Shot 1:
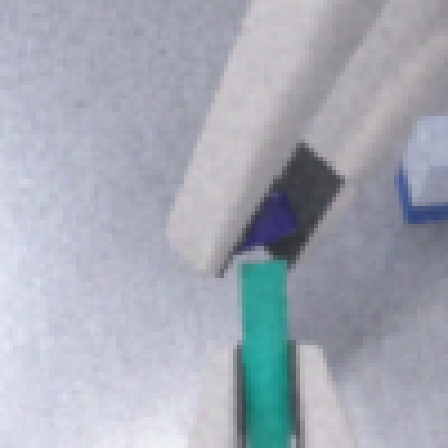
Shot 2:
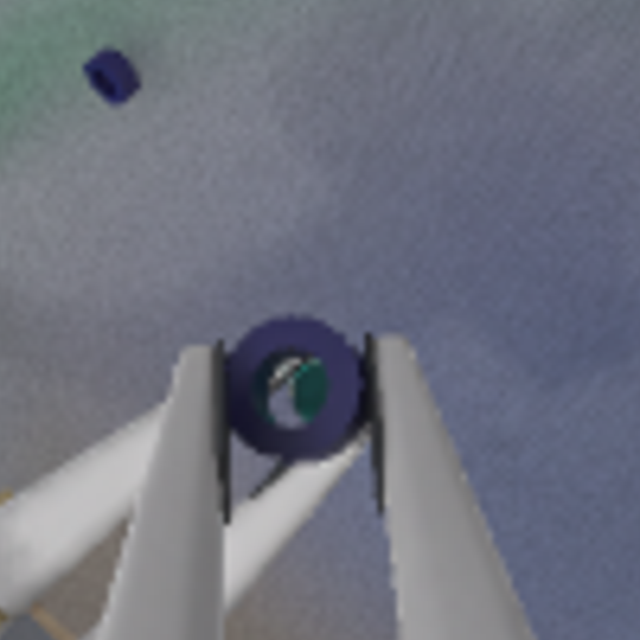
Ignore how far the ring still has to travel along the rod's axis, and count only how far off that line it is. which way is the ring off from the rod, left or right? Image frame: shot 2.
left
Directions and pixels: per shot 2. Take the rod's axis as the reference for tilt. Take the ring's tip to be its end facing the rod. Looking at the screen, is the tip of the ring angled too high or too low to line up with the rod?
Too low
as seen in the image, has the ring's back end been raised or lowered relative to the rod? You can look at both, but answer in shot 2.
it's been raised.
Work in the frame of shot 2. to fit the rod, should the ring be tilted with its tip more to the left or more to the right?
left
